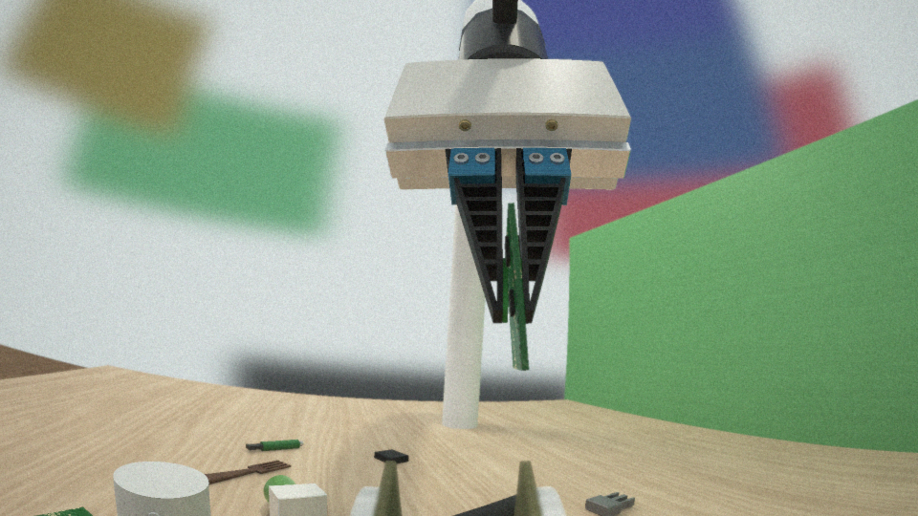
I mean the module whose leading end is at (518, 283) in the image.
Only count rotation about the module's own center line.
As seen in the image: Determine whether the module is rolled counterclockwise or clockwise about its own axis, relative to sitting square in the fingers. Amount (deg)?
counterclockwise, 5°
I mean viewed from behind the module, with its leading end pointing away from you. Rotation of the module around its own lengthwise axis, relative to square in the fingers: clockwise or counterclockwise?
clockwise
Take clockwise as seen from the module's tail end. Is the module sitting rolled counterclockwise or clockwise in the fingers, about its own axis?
clockwise
